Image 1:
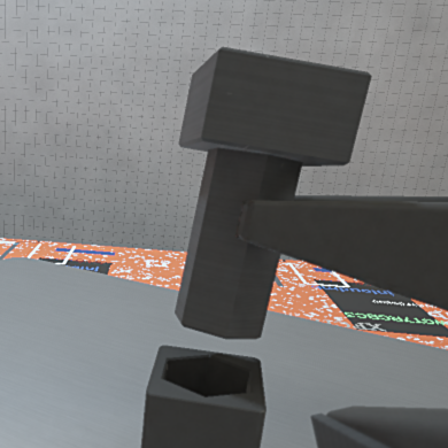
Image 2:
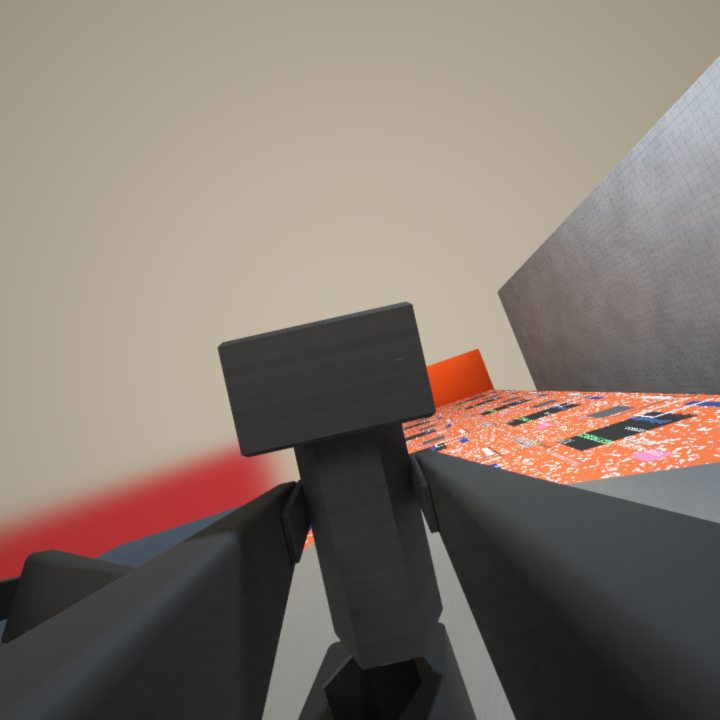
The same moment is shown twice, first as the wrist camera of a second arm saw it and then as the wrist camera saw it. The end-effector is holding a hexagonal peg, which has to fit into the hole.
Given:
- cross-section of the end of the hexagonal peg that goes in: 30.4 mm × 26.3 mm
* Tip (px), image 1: [215, 327]
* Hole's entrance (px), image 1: [207, 374]
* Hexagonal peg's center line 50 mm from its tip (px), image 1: [248, 178]
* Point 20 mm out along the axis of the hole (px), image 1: [214, 317]
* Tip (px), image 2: [389, 624]
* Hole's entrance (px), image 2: [374, 677]
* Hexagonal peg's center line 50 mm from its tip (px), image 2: [350, 446]
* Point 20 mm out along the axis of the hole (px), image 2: [351, 603]
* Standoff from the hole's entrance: 13.2 mm
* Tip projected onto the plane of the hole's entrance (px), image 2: [406, 674]
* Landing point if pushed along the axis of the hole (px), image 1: [210, 363]
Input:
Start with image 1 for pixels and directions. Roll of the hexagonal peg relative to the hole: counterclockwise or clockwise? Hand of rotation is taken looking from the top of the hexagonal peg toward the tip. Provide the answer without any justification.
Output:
Counterclockwise
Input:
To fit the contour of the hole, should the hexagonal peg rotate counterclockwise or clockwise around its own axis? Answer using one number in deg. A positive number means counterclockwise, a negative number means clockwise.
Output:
-12
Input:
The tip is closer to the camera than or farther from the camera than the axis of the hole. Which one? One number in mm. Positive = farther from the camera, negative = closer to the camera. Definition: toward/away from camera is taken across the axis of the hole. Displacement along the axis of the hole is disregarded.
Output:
9.4
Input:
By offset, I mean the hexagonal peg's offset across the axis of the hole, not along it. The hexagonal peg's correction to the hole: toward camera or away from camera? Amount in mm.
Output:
Toward camera, 9.4 mm.
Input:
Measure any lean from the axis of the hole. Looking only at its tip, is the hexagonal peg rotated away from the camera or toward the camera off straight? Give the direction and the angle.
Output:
Toward the camera, 8°
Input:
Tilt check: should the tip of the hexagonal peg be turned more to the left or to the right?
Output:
right
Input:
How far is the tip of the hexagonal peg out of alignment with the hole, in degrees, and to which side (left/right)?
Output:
5 degrees, left
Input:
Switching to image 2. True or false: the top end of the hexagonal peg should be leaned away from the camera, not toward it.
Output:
True
